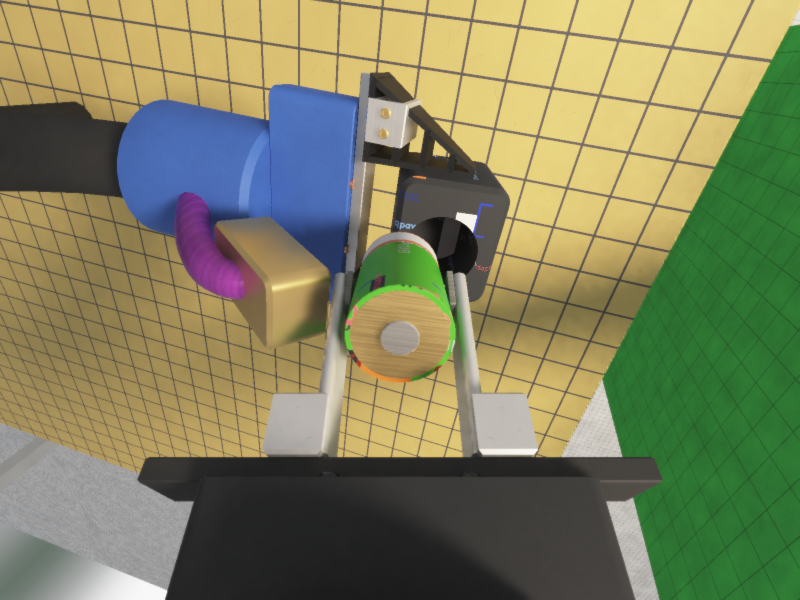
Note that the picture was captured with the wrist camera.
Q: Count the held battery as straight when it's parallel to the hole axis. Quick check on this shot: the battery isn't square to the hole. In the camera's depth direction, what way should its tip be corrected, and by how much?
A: Toward the camera, 8°
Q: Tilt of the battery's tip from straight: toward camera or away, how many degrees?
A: Away, 8°
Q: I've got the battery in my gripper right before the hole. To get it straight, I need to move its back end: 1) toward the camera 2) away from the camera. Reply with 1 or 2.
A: 2
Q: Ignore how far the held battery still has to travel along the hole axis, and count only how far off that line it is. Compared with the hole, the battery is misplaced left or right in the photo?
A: Left
